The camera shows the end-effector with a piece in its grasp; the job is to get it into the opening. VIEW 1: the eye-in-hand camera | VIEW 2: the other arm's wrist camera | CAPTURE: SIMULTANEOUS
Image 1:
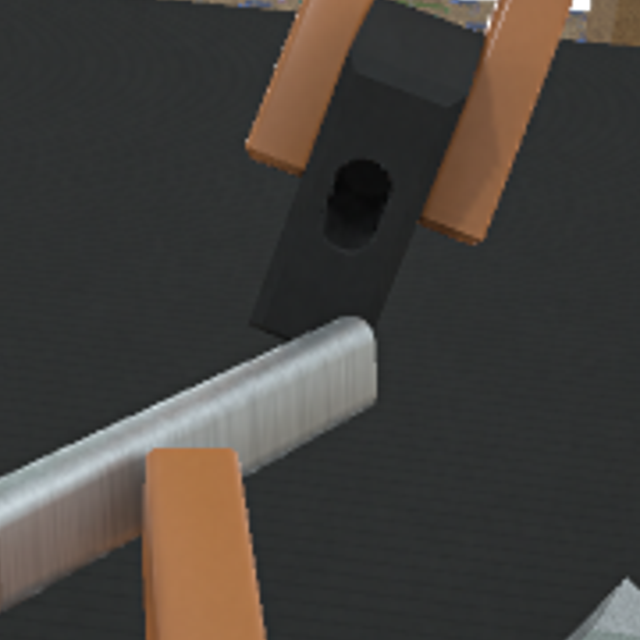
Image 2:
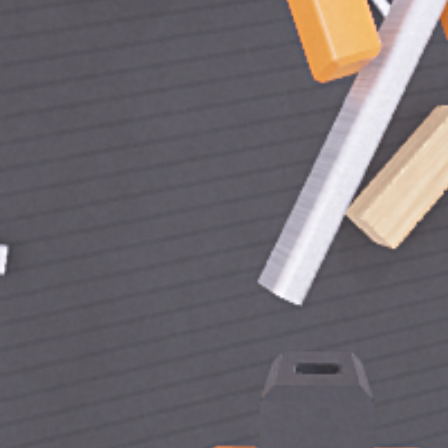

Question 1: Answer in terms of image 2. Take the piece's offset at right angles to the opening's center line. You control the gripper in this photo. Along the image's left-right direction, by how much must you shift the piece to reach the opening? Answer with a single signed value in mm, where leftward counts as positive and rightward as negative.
-6.7 mm
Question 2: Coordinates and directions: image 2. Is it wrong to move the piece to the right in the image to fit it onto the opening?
No
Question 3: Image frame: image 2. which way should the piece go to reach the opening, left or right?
right
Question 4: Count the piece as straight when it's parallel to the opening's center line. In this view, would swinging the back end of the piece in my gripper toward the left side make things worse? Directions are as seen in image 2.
No
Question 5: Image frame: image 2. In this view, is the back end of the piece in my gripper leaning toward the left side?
No
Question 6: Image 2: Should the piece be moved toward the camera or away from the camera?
toward the camera
